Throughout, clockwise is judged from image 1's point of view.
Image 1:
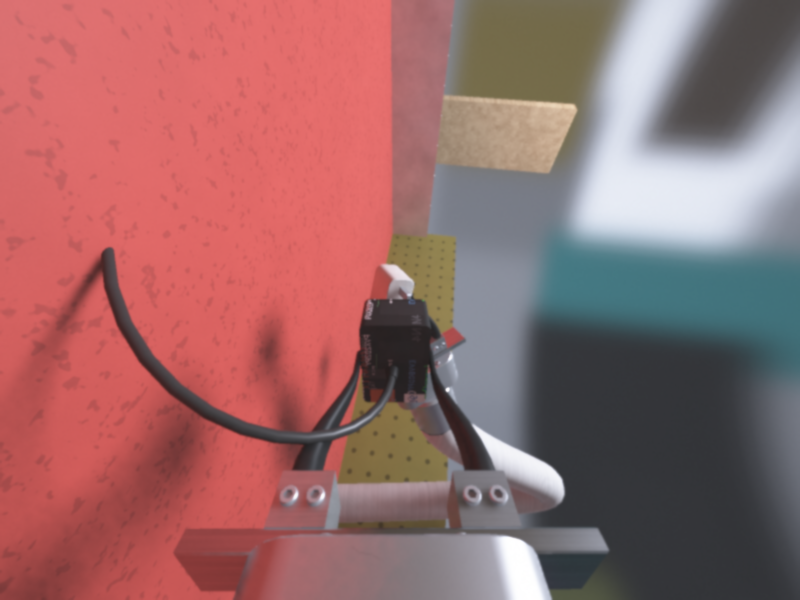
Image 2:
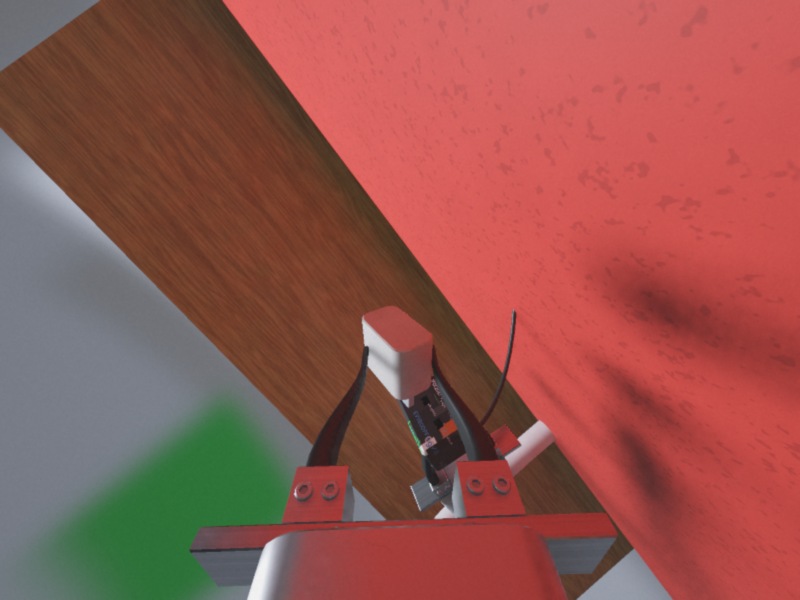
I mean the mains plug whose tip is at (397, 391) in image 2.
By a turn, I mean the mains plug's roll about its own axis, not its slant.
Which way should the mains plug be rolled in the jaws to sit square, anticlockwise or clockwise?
anticlockwise
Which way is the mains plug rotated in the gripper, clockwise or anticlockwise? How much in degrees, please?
32.0° clockwise
